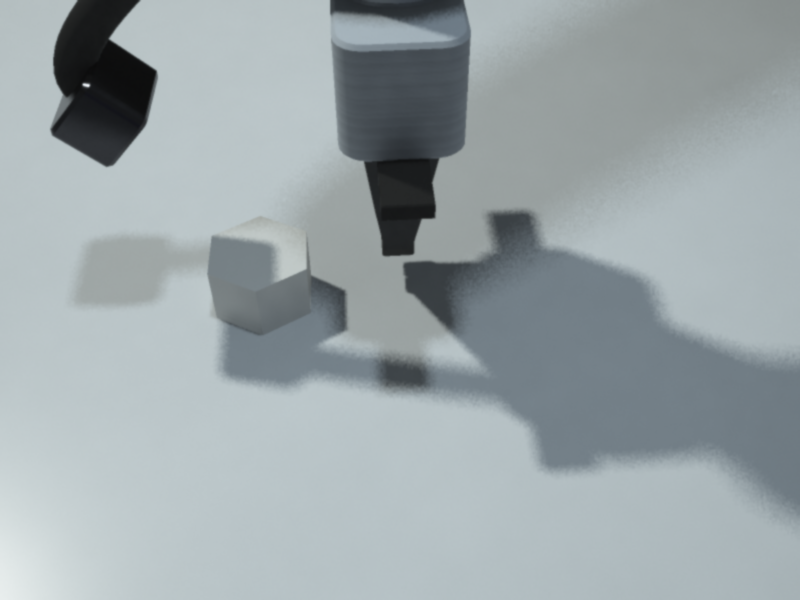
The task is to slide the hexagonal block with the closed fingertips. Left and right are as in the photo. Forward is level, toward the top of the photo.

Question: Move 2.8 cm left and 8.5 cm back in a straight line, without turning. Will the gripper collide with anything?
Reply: No.
